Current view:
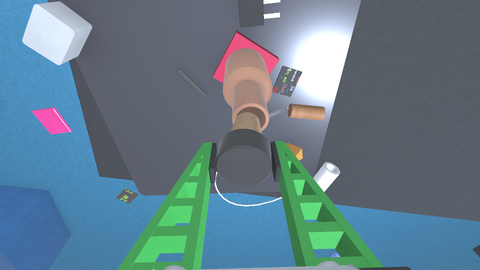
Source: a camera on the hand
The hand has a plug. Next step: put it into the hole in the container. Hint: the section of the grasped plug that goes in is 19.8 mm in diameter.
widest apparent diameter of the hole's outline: 30 px
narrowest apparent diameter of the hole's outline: 25 px
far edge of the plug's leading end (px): (248, 132)
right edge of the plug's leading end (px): (259, 122)
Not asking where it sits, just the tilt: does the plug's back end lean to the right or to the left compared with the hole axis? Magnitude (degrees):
left, 5°
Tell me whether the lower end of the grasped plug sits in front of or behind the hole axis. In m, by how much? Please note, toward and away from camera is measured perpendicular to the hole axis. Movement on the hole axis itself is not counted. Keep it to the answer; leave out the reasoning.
in front, 0.004 m
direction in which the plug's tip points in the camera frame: [0.07, -0.59, 0.80]
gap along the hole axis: 0.009 m
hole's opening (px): (250, 120)
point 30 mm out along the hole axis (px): (253, 148)
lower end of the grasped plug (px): (247, 122)
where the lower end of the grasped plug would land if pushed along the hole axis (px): (246, 115)
